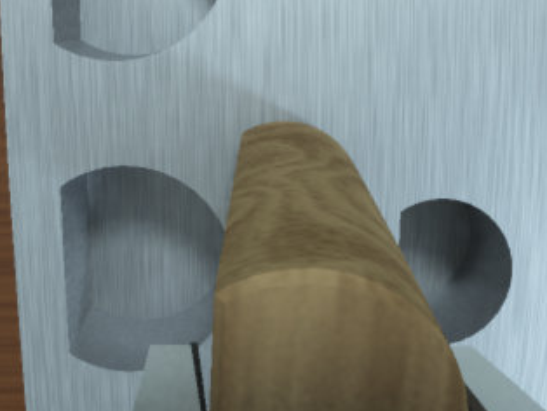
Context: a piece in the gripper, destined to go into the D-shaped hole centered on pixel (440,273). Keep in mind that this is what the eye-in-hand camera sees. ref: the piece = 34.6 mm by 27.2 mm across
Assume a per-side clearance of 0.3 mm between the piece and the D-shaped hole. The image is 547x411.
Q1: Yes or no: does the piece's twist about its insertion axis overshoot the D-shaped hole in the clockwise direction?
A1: Yes
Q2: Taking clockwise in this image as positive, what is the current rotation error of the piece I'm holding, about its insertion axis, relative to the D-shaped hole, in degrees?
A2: +2°
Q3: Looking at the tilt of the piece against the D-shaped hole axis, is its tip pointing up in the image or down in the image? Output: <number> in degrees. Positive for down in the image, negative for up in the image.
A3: -1
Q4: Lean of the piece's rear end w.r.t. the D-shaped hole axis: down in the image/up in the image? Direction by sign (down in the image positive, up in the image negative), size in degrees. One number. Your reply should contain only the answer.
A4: +1
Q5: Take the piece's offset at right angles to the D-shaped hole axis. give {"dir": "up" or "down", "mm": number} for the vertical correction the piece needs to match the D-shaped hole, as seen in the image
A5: {"dir": "down", "mm": 16.3}
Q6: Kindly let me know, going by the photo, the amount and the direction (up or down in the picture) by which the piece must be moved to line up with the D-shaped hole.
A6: Down, 16.3 mm
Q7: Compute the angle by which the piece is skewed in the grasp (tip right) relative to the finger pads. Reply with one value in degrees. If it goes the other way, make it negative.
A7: +8
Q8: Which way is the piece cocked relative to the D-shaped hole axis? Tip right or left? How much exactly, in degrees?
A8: right, 2 degrees
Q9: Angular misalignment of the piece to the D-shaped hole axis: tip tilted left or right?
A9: right
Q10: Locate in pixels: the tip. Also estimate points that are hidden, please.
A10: (284, 197)
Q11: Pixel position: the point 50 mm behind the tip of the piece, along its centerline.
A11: (289, 256)
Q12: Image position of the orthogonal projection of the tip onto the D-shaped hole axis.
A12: (441, 274)
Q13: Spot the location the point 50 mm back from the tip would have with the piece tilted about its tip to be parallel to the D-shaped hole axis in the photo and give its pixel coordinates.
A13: (301, 251)
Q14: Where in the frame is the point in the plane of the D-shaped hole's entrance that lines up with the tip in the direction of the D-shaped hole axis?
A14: (283, 196)
